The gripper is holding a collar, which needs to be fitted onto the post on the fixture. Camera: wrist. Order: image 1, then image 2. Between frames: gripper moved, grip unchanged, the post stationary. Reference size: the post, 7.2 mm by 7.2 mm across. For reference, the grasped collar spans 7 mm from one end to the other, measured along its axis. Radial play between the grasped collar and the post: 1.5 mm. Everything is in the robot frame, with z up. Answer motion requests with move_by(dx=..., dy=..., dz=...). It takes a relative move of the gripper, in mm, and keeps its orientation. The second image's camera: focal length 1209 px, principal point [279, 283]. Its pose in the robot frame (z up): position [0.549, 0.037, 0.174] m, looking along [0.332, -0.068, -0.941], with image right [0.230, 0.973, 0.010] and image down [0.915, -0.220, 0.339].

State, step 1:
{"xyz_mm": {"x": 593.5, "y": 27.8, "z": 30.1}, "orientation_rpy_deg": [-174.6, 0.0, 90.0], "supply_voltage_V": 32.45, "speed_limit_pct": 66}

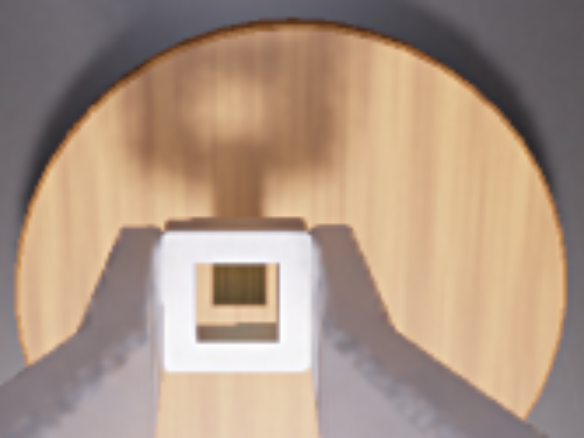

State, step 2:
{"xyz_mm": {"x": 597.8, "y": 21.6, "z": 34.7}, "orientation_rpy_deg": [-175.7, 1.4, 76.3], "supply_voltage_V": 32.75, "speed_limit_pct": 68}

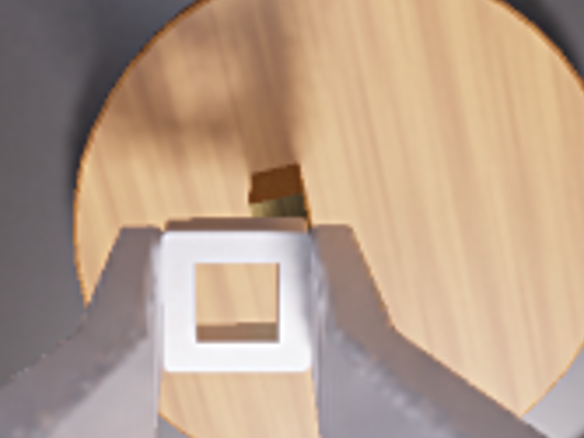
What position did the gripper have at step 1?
{"x": 593.5, "y": 27.8, "z": 30.1}

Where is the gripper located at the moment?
{"x": 597.8, "y": 21.6, "z": 34.7}

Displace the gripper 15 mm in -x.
move_by(dx=-15.0, dy=0.0, dz=0.0)

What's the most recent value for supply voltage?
32.75 V
